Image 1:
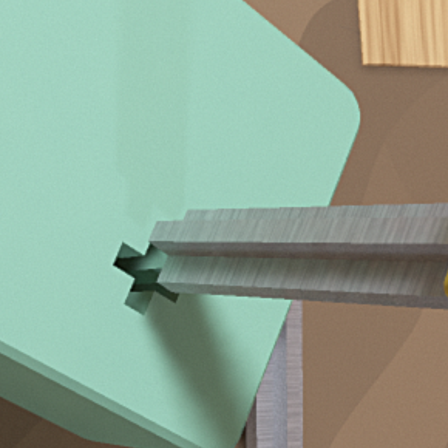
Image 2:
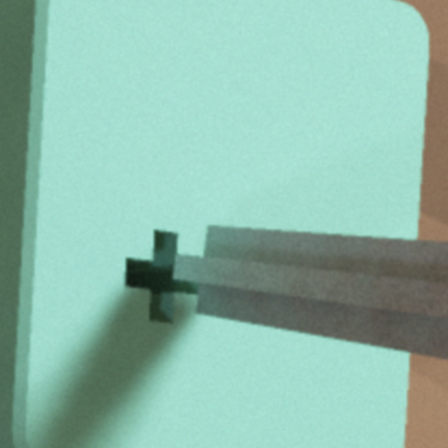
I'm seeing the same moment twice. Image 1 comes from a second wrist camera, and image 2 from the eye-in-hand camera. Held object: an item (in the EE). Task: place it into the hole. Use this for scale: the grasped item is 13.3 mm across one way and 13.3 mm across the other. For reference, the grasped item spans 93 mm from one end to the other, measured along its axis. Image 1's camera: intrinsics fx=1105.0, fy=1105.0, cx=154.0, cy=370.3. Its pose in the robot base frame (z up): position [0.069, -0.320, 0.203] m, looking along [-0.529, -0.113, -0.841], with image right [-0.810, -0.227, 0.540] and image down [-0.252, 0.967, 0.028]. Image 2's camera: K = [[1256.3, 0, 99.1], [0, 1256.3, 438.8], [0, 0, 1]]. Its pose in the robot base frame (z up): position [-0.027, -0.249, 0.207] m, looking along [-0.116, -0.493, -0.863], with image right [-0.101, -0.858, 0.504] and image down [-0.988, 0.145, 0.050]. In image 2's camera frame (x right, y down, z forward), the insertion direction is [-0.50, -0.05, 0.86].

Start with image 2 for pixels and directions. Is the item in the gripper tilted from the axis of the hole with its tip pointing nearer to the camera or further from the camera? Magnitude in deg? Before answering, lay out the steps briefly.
If it were straight, the item would be seen about 35° from end-on
It's seen about 34° from end-on
Its rear end leans 35 - 34 = 1° nearer to the camera, so its tip points further from the camera
Answer: further, 1°
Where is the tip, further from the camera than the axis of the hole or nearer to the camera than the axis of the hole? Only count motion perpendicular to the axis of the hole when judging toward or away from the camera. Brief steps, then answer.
Image 2: tip at [208, 270], hole at [163, 276]
Image 1: tip at [176, 250], hole at [149, 273]
Let g be the gap along the axis, d the offset away from image 2's camera, and s the offset downward in image 2
s ≈ -0.2 mm
In image 2 it looks 6.8 mm out along the axis: 0.55 g + 0.84 d = 6.8
In image 1 it looks -3.3 mm across the axis (down is positive): -0.94 d + 0.35 s = -3.3
Solving: g = 7.1 mm, d = 3.4 mm
Answer: further
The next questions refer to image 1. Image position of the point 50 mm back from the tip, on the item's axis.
[426, 255]
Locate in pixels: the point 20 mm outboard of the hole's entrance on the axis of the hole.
[218, 267]
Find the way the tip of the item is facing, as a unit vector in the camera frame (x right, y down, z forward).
[-0.63, -0.10, 0.77]
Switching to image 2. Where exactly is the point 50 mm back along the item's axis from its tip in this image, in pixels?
[446, 300]
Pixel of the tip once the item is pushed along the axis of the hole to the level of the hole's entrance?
[181, 273]
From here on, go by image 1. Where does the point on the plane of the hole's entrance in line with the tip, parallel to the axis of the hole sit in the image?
[153, 253]
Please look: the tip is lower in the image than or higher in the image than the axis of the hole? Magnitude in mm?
higher, 3.2 mm
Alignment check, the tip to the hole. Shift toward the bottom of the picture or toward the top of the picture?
down
